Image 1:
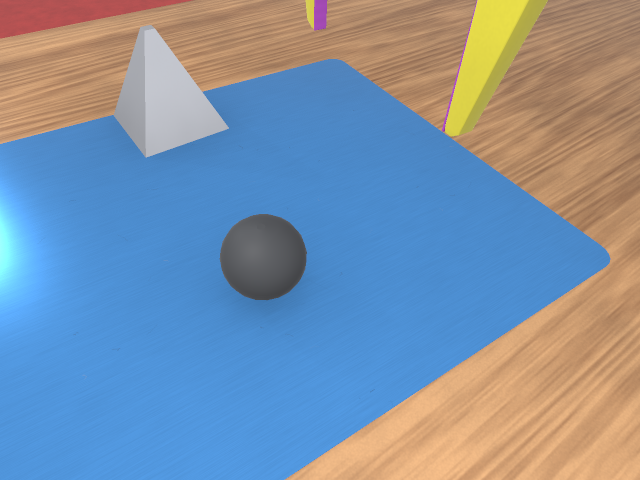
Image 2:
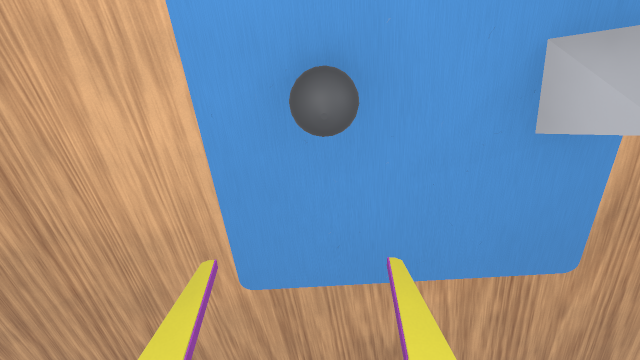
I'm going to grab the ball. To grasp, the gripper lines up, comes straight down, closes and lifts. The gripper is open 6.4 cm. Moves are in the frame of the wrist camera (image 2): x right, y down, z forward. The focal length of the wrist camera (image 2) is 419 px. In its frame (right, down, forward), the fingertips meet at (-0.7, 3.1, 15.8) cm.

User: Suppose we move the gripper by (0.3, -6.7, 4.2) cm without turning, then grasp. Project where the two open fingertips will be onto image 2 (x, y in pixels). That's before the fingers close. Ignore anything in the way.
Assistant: (245, 106) and (379, 103)

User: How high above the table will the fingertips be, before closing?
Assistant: 1.7 cm

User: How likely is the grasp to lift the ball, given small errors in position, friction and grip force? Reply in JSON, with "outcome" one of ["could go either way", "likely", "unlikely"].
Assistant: {"outcome": "likely"}
